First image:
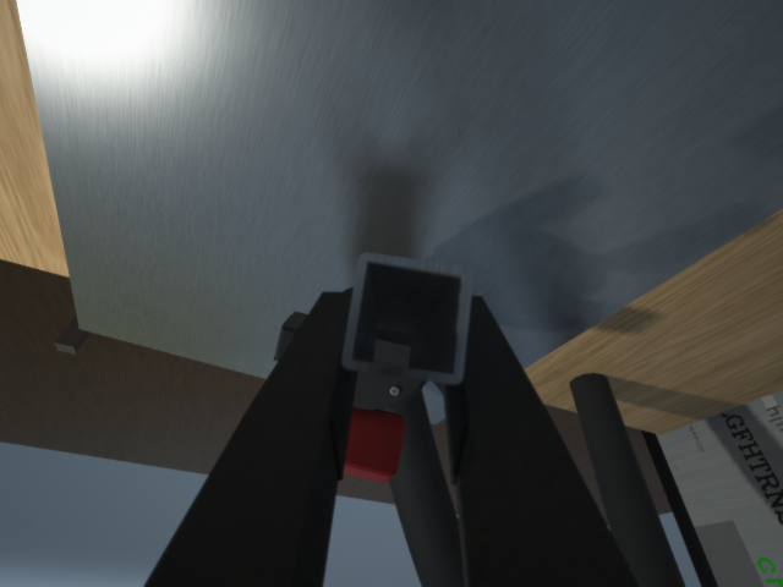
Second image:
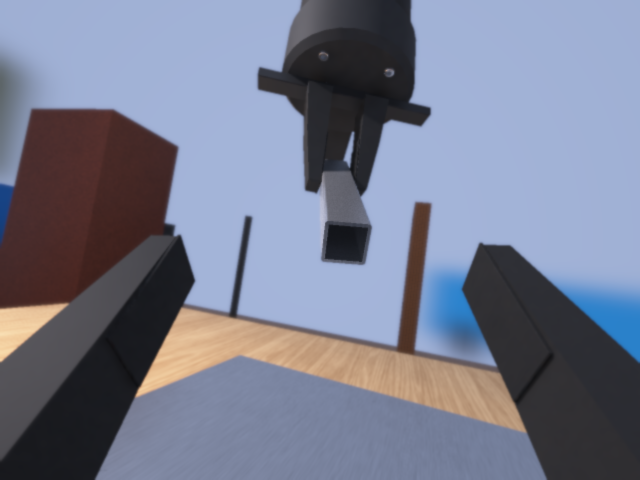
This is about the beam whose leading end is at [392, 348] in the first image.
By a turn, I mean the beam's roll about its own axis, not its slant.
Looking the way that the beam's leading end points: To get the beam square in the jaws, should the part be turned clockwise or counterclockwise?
counterclockwise

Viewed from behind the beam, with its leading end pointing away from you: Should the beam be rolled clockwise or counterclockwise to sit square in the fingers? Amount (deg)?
counterclockwise, 6.3 degrees

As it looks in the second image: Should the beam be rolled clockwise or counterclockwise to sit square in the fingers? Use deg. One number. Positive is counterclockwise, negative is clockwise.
-6.3
